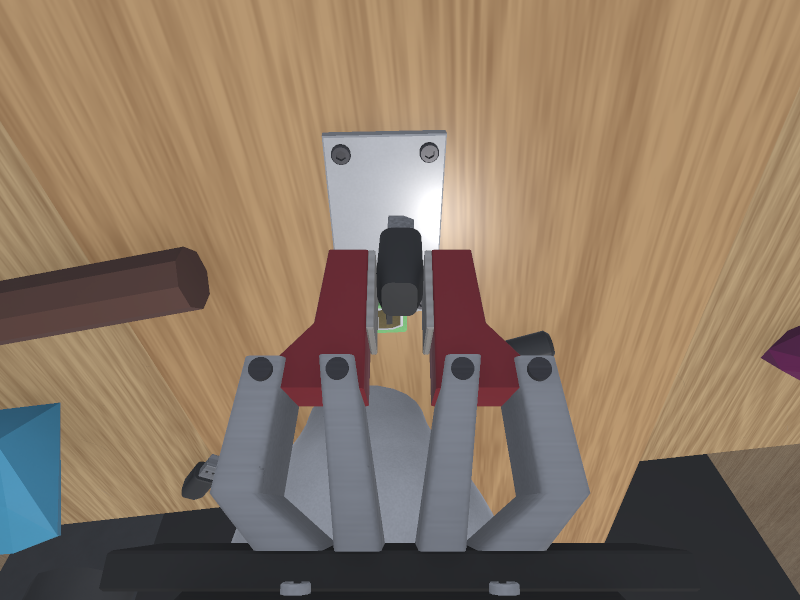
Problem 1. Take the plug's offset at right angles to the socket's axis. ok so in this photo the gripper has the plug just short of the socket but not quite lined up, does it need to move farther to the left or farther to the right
farther to the left
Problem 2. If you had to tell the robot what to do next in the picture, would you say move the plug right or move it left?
I'd say move it left.
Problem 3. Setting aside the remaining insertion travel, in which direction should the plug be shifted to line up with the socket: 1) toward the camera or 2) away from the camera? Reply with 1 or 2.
2
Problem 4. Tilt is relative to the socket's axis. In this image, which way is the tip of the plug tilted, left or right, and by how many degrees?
Right, 4 degrees
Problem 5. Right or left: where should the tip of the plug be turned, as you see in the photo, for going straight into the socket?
left
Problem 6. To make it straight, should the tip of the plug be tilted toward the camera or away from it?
The tip should be tilted 3° toward the camera.
